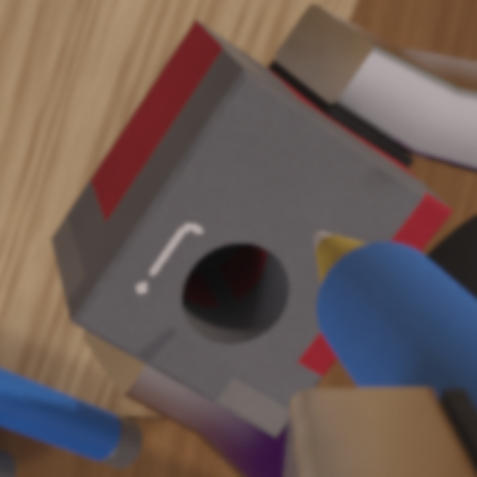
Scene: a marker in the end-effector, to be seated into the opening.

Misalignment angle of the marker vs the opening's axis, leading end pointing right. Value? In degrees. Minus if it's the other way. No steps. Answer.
4
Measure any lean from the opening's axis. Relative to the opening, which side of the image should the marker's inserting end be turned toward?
Left
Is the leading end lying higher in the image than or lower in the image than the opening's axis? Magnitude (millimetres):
higher, 11.9 mm
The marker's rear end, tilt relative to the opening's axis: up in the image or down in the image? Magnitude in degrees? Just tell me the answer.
up, 7°
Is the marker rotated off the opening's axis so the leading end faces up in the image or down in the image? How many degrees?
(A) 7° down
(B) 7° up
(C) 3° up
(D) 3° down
A
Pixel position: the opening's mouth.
(235, 294)
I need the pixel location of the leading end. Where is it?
(318, 236)
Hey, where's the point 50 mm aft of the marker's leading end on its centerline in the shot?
(435, 365)
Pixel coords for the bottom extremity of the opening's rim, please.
(232, 344)
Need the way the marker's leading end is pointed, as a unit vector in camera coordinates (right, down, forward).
[-0.02, -0.36, 0.93]
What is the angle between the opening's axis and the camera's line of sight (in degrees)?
25°
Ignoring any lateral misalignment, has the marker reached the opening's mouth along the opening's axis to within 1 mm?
no
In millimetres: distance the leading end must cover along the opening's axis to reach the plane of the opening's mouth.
11.4 mm
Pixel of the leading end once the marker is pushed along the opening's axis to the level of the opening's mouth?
(295, 207)
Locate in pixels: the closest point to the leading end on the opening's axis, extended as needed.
(254, 328)
